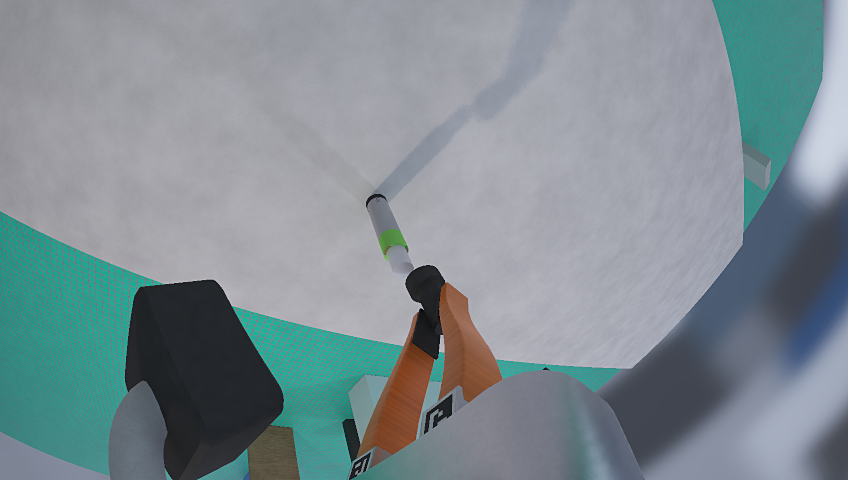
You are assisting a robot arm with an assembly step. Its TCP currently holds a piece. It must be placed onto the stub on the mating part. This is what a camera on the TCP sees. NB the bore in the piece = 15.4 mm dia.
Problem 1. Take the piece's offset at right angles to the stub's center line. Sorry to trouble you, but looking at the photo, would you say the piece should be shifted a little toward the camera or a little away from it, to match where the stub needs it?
toward
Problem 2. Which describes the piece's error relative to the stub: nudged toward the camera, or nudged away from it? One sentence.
It's nudged away from the camera.
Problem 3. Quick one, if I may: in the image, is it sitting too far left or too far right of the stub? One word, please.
right
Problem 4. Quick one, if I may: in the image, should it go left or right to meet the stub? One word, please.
left
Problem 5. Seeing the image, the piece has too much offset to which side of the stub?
The right
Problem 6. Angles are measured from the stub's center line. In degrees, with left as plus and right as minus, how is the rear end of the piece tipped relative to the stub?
-3°
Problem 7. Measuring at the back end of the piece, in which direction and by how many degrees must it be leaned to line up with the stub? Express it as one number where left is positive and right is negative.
+3°
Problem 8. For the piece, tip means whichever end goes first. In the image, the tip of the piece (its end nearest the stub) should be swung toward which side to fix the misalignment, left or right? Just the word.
right
